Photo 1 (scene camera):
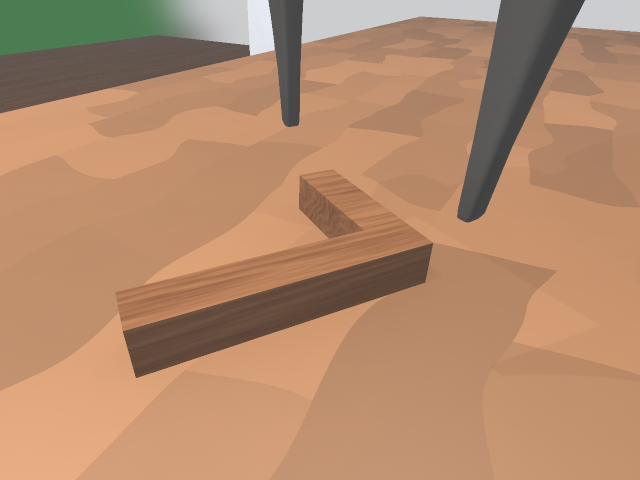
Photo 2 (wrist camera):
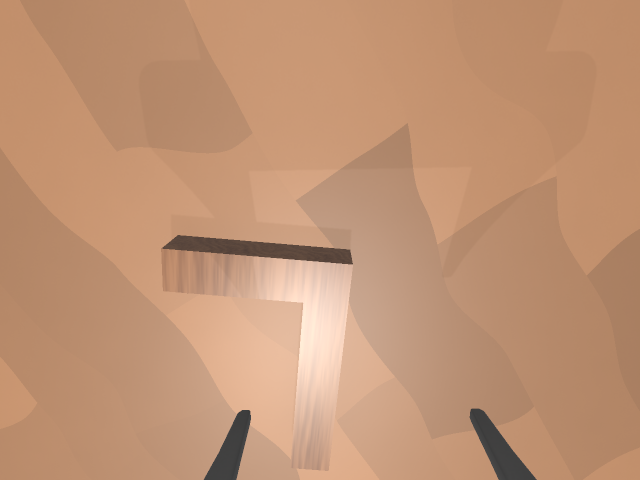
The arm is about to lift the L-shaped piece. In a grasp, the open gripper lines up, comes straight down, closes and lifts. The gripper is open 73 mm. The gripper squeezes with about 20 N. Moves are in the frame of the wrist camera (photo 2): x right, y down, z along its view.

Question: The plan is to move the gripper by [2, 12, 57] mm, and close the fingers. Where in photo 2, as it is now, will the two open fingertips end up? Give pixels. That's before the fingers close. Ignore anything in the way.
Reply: [276, 385] and [428, 384]

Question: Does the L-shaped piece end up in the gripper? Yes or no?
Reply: Yes

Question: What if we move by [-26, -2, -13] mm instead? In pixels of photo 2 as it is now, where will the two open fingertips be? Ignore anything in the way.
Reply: [157, 429] and [400, 428]

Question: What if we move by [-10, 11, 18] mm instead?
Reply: [232, 422] and [424, 421]

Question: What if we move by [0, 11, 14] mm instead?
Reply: [257, 427] and [455, 426]

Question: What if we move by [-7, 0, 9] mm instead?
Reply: [234, 403] and [438, 401]

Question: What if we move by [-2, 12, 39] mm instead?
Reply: [263, 402] and [431, 401]

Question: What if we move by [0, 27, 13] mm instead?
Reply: [257, 472] and [455, 471]

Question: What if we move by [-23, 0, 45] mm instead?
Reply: [216, 370] and [379, 368]

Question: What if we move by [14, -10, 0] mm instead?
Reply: [291, 385] and [510, 383]
